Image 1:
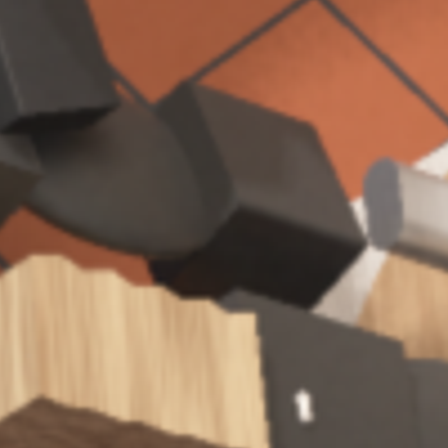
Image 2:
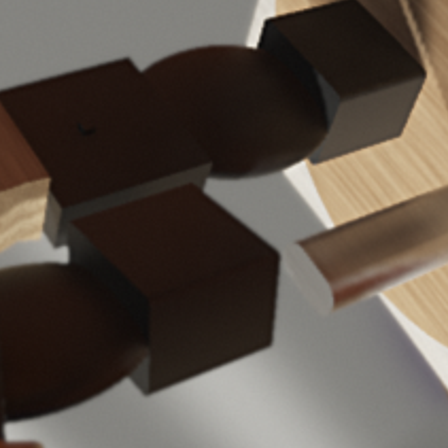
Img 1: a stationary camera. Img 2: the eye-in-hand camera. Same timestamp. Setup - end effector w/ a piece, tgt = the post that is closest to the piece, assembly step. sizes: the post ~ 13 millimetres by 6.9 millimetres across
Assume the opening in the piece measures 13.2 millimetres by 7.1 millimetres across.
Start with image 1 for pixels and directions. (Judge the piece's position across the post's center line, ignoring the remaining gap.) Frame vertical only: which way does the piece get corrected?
Toward the top
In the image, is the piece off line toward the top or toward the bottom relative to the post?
Toward the bottom
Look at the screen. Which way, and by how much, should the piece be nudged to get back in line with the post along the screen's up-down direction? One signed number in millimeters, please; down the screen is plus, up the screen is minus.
-6.1 mm
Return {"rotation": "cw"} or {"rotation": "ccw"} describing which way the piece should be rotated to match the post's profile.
{"rotation": "cw"}
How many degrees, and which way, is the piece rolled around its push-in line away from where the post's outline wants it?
19° counterclockwise.
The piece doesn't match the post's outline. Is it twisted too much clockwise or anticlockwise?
anticlockwise
